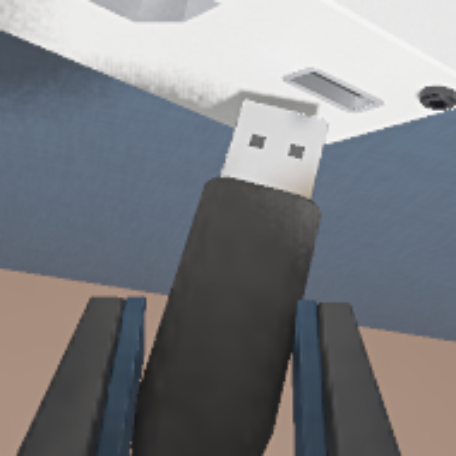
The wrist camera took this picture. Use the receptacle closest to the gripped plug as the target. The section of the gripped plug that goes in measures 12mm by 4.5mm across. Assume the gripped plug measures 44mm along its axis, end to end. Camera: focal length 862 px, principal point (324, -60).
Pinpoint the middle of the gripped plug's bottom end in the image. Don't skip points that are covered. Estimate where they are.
(285, 117)
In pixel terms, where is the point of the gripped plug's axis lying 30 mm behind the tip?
(224, 343)
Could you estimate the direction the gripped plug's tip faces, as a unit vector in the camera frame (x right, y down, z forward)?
[0.21, -0.73, 0.65]
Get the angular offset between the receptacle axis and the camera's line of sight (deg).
66°
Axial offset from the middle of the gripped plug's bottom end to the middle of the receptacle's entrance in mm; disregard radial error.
3 mm
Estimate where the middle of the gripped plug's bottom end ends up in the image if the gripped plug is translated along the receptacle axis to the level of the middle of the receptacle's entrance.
(288, 95)
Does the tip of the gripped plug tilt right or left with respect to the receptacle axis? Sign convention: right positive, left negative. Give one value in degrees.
7
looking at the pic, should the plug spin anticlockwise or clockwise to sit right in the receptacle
clockwise
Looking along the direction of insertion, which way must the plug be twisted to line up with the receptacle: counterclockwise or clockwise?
clockwise
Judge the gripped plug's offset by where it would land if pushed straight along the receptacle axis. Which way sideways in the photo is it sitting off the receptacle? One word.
left
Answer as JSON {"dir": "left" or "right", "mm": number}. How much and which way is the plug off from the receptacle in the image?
{"dir": "left", "mm": 6}
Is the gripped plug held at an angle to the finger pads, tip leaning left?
No
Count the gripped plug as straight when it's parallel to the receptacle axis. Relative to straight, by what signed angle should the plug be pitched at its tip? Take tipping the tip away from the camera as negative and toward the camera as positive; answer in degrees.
+7°
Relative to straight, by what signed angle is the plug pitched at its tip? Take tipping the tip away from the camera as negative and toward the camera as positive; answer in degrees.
-7°
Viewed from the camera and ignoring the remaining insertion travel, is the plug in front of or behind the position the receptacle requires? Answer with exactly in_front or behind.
behind
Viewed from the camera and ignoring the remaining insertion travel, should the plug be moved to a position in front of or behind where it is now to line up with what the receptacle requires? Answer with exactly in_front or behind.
in_front
